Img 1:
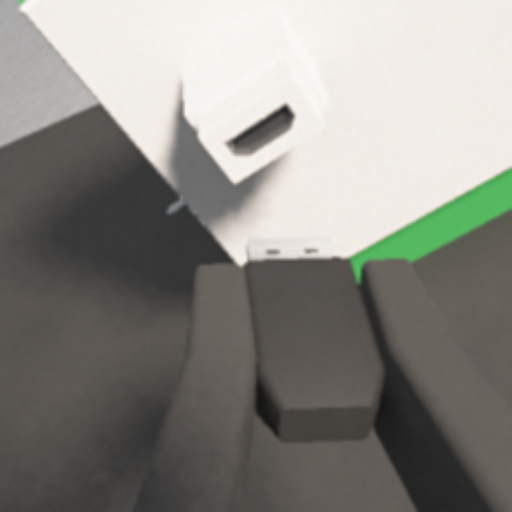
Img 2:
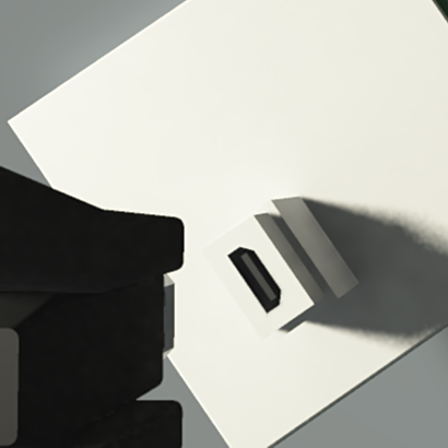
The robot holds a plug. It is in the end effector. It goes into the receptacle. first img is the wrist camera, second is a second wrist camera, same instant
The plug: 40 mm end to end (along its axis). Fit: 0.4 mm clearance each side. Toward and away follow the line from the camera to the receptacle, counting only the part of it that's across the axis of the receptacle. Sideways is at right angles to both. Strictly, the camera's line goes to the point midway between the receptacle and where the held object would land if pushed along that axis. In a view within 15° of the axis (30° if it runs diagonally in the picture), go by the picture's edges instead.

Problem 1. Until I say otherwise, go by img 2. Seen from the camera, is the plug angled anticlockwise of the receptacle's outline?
No
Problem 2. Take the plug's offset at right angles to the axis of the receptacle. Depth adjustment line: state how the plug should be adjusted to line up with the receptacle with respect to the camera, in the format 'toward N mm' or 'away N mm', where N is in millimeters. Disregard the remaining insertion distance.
toward 1 mm
